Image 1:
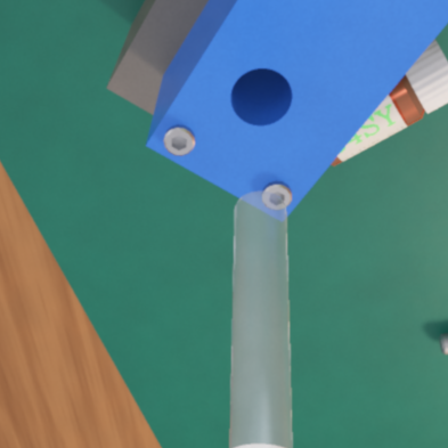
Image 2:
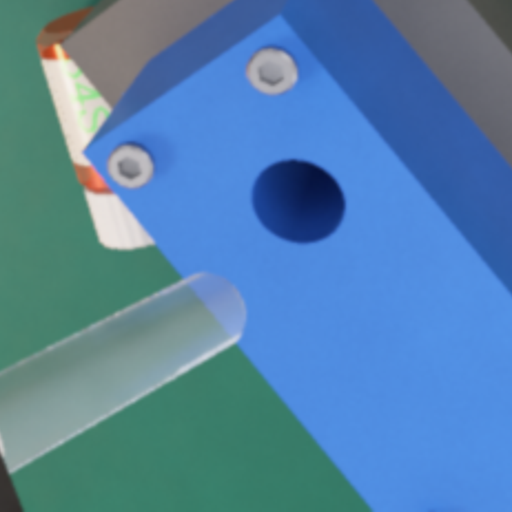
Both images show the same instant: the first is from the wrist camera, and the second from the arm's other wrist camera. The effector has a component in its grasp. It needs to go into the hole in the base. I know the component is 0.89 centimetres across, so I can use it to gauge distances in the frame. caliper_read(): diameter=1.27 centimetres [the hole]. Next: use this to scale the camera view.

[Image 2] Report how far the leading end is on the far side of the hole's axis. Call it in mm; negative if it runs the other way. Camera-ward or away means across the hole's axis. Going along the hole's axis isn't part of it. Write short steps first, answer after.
Image 2: leading end at (216, 307), hole at (297, 201)
Image 1: leading end at (260, 205), hole at (261, 97)
Let g be the gap along the axis, d the offset away from image 2's camera, and s the offset to the right in image 2
s ≈ -4.6 mm
In image 2 it looks 15.0 mm out along the axis: 0.44 g + 0.9 d + 0.02 s = 15.0
In image 1 it looks -0.8 mm across the axis (right is positive): 1.0 d + 0.06 s = -0.8
Solving: g = 35.4 mm, d = -0.5 mm
Answer: -0.5
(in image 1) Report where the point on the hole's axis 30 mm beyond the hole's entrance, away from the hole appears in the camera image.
(263, 167)
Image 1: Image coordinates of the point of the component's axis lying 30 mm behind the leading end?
(260, 365)
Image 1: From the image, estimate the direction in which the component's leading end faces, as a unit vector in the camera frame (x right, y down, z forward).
[0.06, -0.85, 0.53]
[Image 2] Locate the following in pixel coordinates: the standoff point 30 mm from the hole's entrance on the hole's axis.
(260, 306)
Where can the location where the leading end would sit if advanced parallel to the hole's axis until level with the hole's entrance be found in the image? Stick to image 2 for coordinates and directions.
(266, 185)
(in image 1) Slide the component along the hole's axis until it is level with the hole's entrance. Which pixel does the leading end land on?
(258, 118)
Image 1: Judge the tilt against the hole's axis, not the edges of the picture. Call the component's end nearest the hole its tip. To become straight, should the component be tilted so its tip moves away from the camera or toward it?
It should be tilted so its tip moves away from the camera.
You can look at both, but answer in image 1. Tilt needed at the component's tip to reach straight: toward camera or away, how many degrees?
Away, 22°
